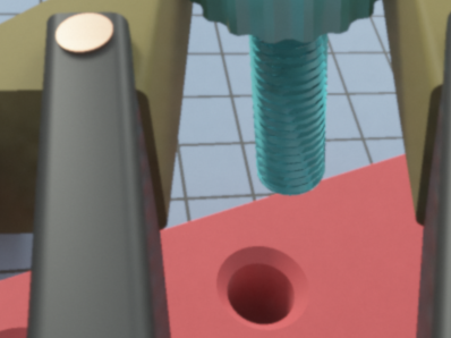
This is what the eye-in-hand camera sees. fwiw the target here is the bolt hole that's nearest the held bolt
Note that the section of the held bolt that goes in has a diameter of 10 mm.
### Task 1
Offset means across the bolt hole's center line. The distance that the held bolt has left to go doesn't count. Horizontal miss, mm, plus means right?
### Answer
-1 mm

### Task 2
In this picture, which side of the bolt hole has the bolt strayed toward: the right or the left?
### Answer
It has strayed toward the left.

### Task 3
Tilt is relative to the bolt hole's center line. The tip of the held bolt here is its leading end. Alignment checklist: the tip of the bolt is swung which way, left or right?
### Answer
right

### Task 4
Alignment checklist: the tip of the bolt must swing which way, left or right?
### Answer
left

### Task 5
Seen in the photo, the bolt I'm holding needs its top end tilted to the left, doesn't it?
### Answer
No

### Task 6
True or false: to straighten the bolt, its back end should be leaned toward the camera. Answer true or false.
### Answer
false
